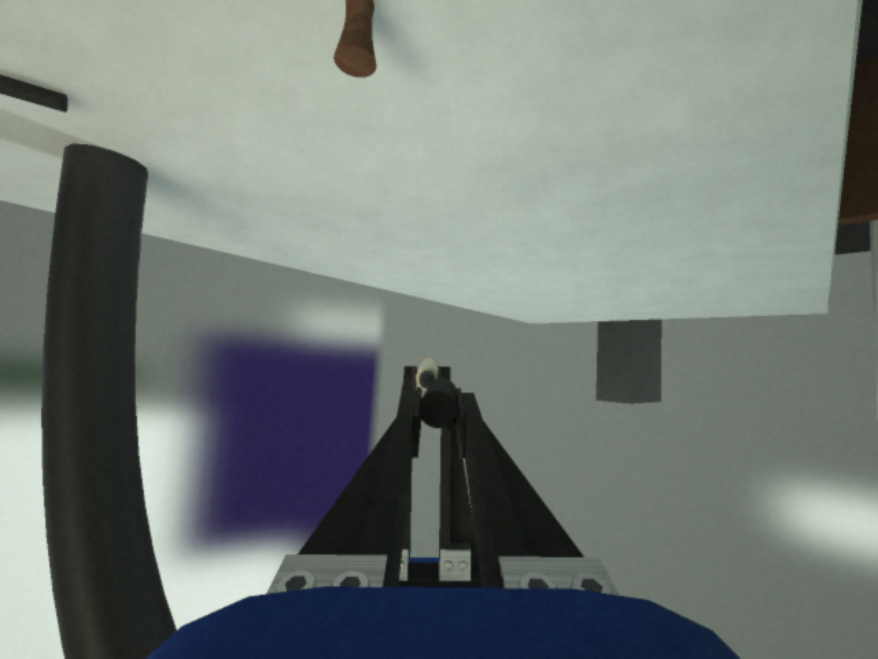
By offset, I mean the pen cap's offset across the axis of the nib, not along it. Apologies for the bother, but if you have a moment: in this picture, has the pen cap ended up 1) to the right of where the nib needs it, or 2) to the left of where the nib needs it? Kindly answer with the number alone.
1

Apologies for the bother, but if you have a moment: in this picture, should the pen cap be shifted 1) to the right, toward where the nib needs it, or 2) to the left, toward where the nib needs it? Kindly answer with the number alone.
2

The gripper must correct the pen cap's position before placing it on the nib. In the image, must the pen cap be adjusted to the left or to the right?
To the left

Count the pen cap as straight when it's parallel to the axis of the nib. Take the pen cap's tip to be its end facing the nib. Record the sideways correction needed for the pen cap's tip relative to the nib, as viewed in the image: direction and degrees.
Left, 3°

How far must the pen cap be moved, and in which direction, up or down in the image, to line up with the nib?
1.6 mm up

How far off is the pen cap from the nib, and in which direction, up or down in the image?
1.6 mm down
